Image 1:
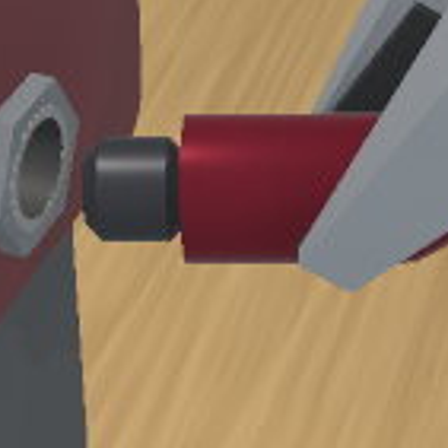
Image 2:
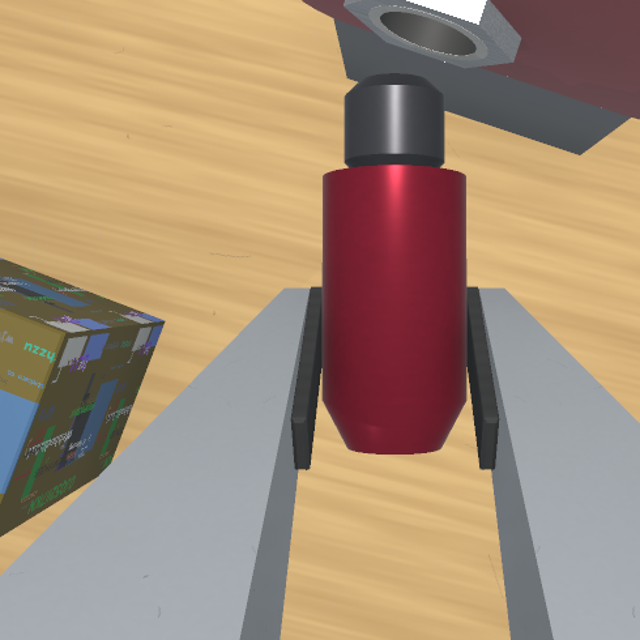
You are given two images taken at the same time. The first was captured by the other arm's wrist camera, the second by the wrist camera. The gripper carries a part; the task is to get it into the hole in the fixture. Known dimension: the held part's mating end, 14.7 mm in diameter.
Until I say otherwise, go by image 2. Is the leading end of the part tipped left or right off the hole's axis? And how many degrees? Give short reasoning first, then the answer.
Leading end at (394, 83)
50 mm back along its center line: (394, 424)
If it were straight, that would be at (286, 405)
The difference has a component of 107.0 px right
At about 6.84 px/mm, that's 107.0 / 6.84 = 15.6 mm
Its rear end leans asin(15.6 / 50) = 18° that way, so its leading end points left
So: Left, 18 deg
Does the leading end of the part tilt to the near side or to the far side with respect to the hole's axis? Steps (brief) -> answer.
If it were straight, the part would be seen about 77° from end-on
It's seen about 75° from end-on
Its rear end leans 77 - 75 = 2° to the near side, so its leading end points to the far side
So: Far side
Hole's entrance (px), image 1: (40, 168)
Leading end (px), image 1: (87, 189)
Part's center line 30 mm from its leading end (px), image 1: (299, 188)
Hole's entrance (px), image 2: (428, 34)
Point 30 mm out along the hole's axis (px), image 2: (363, 227)
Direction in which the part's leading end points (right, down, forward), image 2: [0.00, -1.00, 0.03]
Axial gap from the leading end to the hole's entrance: 8.4 mm
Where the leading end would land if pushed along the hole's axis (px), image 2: (412, 29)
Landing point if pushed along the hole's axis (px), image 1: (33, 177)
